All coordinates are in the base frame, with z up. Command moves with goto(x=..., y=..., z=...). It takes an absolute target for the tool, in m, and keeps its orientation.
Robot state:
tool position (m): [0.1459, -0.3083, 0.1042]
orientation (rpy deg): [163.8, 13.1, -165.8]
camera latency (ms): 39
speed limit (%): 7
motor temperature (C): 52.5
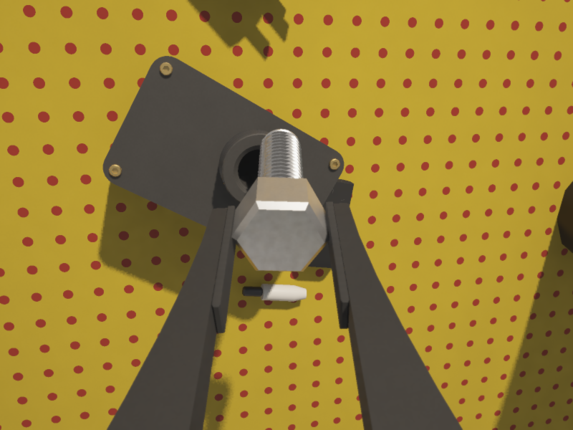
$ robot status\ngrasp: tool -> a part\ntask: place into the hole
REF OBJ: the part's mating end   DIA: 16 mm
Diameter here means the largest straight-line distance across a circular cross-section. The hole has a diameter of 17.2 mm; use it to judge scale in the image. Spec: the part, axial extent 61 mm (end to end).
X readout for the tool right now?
0.1459 m
